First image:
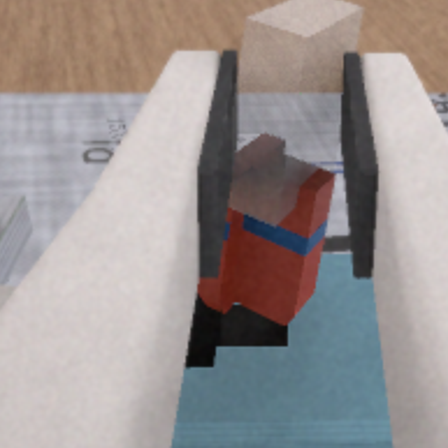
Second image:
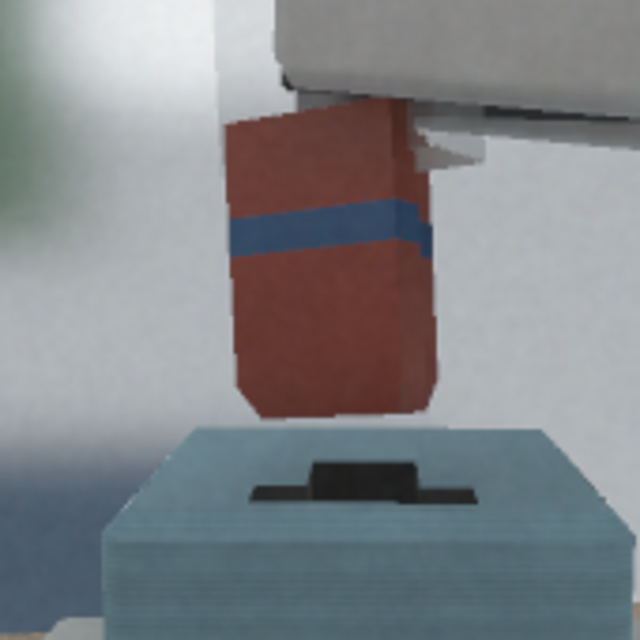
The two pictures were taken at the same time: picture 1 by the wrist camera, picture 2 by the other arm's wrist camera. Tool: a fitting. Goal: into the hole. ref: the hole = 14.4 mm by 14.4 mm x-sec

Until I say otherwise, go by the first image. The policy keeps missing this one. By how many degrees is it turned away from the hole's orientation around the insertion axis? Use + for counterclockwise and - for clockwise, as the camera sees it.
-28.1°

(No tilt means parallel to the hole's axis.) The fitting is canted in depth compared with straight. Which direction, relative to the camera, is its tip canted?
Toward the camera

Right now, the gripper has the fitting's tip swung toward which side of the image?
Left

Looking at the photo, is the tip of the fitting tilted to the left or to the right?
To the left.
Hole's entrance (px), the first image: (234, 324)
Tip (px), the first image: (260, 299)
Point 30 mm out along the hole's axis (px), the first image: (234, 125)
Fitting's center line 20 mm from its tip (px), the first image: (282, 165)
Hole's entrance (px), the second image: (363, 480)
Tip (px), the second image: (363, 414)
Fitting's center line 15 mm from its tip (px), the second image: (353, 198)
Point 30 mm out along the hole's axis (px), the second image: (364, 18)
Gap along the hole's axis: 4.0 mm
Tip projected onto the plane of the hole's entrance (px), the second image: (363, 470)
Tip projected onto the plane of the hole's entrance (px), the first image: (259, 324)
